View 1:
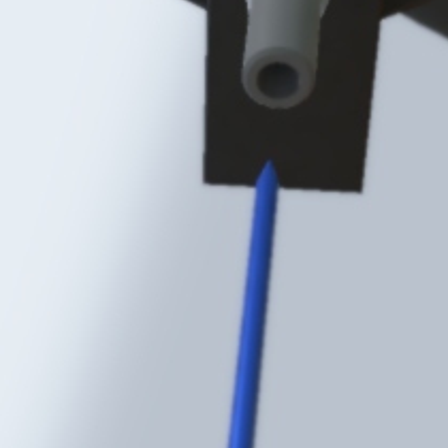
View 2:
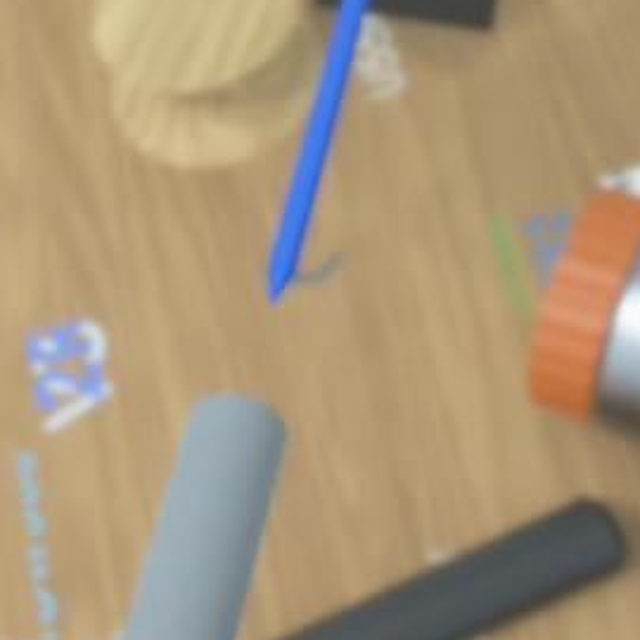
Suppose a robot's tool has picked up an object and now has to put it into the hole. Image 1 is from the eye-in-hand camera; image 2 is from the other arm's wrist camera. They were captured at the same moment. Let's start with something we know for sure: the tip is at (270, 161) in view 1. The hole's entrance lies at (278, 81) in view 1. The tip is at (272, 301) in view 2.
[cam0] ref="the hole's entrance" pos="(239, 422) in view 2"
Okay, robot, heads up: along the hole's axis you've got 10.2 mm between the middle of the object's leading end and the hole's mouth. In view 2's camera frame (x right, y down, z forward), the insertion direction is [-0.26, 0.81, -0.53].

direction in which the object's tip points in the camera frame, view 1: [0.11, -0.82, 0.56]
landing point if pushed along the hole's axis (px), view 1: (278, 81)
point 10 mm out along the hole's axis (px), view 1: (270, 159)
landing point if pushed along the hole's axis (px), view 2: (239, 422)
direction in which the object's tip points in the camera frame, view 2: [-0.26, 0.81, -0.53]
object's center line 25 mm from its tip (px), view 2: (341, 52)
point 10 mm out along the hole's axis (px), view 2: (272, 304)
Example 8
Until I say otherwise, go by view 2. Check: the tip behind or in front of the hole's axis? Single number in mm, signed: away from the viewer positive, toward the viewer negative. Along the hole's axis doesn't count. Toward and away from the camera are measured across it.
0
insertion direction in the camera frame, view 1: [0.11, -0.82, 0.56]
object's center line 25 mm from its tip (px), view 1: (246, 394)
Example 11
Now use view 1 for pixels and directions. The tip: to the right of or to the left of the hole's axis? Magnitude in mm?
0 mm
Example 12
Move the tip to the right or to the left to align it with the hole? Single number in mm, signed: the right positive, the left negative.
0
